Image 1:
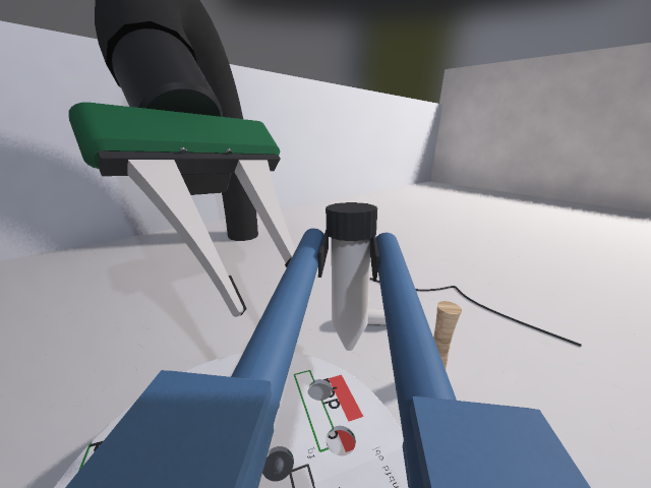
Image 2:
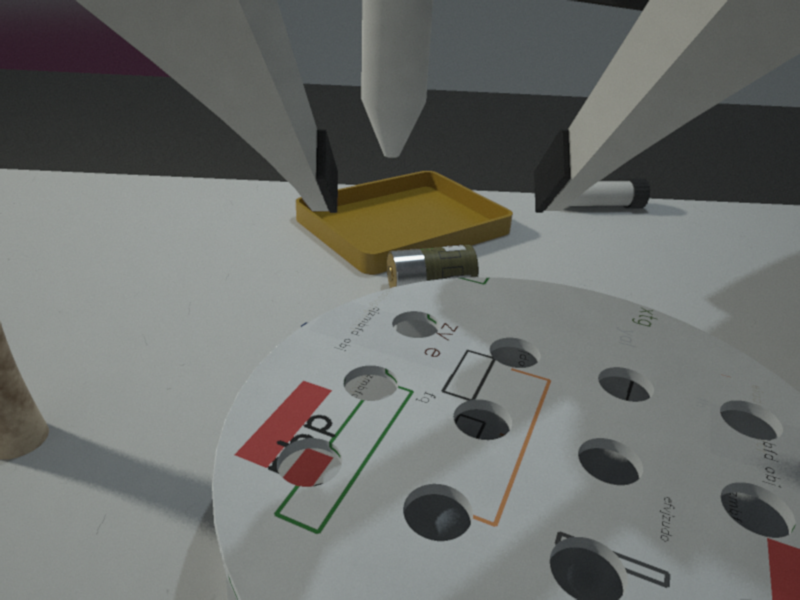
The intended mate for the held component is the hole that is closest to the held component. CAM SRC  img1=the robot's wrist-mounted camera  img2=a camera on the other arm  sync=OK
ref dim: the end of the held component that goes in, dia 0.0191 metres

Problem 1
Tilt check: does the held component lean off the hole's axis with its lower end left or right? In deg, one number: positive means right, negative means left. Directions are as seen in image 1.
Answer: 2.7
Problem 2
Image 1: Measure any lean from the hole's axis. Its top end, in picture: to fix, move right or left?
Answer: right
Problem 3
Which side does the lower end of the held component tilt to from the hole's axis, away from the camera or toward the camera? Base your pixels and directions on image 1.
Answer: Toward
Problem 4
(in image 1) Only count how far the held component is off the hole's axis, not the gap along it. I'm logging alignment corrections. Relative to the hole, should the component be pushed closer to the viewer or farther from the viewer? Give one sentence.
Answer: It should be pushed farther from the viewer.
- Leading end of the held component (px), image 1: (349, 347)
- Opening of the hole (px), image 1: (340, 440)
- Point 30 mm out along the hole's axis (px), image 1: (343, 409)
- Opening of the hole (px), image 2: (370, 382)
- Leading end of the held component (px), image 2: (391, 154)
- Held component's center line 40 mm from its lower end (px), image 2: (397, 15)
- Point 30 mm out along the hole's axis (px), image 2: (372, 316)
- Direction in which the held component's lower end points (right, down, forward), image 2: [-0.05, 0.82, 0.58]
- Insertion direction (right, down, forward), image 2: [-0.04, 0.85, 0.53]
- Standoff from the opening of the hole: 87 mm
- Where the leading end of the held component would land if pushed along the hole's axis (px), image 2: (383, 374)
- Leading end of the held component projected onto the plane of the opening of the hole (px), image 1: (341, 450)
